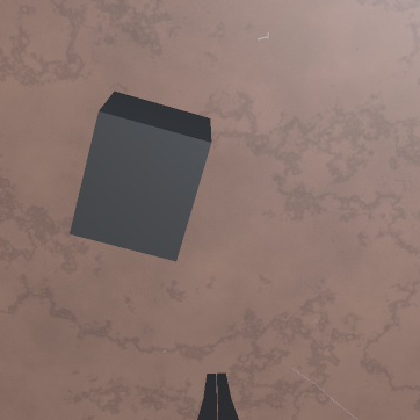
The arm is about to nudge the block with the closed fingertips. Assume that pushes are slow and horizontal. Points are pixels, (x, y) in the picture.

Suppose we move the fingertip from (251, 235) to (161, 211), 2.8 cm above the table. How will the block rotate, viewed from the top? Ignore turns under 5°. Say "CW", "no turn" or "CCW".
CW
